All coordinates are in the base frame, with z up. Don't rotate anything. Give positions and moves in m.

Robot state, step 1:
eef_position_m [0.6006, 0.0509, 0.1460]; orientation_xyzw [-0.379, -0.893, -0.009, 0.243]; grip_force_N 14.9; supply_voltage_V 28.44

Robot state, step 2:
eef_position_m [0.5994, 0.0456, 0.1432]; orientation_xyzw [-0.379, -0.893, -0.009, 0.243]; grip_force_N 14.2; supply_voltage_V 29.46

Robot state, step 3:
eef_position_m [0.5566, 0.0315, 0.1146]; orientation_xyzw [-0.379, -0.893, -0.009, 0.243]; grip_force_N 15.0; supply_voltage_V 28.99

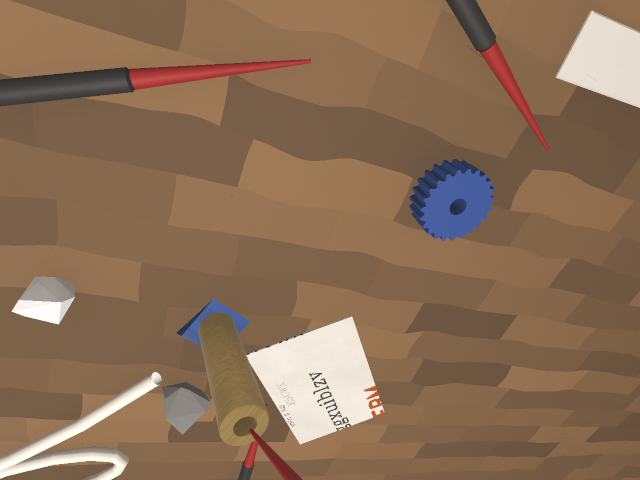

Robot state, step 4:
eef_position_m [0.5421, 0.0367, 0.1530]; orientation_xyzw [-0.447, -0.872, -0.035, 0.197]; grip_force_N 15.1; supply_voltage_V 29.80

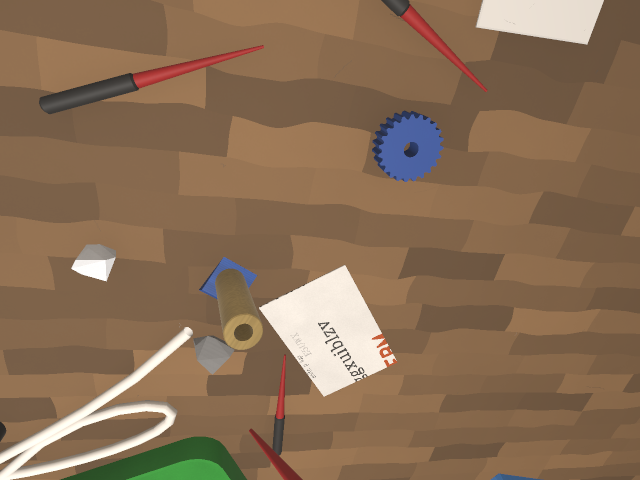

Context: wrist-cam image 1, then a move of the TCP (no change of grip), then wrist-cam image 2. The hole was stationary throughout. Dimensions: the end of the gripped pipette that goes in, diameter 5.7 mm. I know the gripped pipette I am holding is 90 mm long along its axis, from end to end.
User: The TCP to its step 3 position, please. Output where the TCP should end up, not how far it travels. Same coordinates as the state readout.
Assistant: [0.5566, 0.0315, 0.1146]

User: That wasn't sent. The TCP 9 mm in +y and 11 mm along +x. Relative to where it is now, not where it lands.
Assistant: [0.0110, 0.0090, 0.0000]
